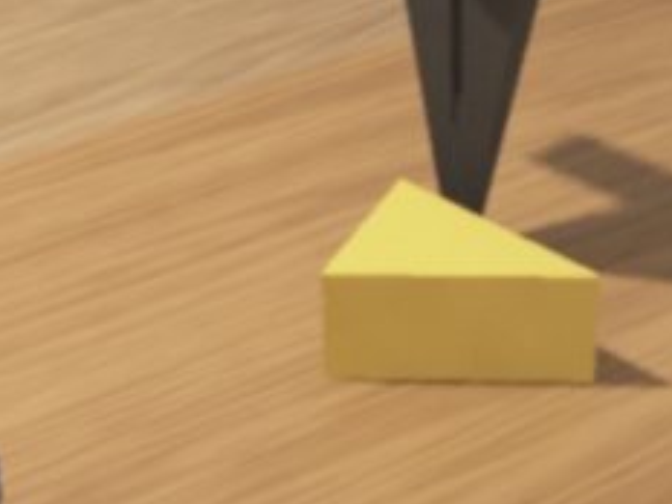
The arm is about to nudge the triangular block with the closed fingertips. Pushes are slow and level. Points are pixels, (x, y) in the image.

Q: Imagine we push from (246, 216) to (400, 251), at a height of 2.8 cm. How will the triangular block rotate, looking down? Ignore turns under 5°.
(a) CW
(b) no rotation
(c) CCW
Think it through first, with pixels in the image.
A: In the image, it goes mostly right.
The center of mass is at (438, 293). Projected to the push's height, it's at (439, 258).
The push's line passes through the center of mass.
Pushing right, through the center of mass, slides it with almost no turn.
Answer: b
